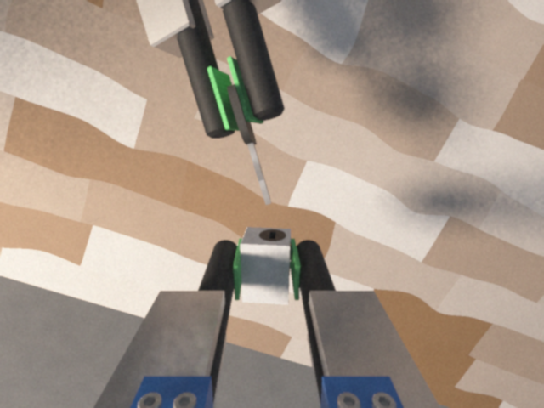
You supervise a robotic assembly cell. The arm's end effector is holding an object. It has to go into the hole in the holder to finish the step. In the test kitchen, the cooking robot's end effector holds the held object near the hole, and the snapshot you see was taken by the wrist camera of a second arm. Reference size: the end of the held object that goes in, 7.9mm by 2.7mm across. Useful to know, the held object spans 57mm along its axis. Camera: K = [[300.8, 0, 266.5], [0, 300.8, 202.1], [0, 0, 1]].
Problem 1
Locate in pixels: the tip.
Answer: [268, 204]
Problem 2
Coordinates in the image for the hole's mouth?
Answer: [272, 235]
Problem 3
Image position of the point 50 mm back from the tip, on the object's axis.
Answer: [239, 105]
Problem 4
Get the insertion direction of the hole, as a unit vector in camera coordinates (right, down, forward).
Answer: [0.00, 0.94, 0.34]
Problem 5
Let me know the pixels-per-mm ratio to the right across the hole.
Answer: 2.0
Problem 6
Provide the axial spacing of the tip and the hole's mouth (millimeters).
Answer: 16 mm
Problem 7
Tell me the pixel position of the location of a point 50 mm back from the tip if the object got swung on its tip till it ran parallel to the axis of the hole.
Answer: [268, 97]
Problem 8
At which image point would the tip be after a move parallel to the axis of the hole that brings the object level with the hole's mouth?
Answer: [268, 233]
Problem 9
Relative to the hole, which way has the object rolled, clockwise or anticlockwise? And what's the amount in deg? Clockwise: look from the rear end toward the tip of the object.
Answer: Unclear from this view: somewhere between 16° clockwise and 14° anticlockwise. A closer look or another angle would help.
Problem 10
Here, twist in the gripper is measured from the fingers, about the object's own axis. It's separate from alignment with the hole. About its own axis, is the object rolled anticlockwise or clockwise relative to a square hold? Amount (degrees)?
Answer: Unclear from this view: probably between 10° anticlockwise and 40° anticlockwise. A closer look or another angle would help.
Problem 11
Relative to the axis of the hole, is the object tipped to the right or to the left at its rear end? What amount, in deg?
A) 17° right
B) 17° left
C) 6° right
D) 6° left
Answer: B
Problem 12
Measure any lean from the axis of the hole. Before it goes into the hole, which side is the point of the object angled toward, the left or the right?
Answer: It's angled toward the right.
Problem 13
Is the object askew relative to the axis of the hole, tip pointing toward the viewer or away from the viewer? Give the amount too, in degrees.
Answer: toward, 16°
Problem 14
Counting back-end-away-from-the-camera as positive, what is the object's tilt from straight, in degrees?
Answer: 16 degrees
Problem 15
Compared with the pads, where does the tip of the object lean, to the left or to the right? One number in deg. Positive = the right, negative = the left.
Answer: 0
